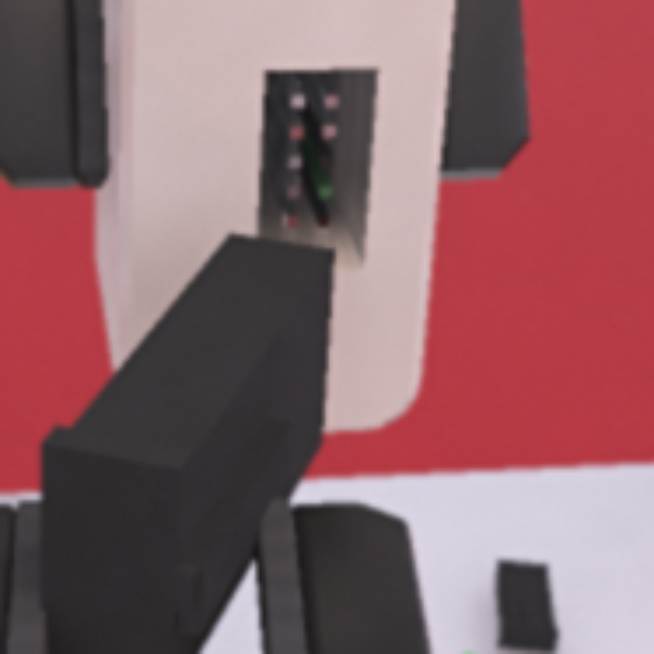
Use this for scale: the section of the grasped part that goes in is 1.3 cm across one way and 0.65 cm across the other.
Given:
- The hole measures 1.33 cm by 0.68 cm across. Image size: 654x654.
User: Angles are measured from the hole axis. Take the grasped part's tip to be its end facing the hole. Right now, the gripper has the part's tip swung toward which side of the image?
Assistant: Right

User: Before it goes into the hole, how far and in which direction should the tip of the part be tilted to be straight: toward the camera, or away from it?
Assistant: 11° toward the camera

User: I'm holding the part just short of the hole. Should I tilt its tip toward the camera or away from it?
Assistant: Toward the camera.

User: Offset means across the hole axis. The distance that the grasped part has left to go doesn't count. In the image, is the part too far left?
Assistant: Yes

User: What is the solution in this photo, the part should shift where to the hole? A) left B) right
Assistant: B

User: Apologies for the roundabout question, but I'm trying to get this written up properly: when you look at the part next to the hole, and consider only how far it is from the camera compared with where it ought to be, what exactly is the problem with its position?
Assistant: It's too far from the camera

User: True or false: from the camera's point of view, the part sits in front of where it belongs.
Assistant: False
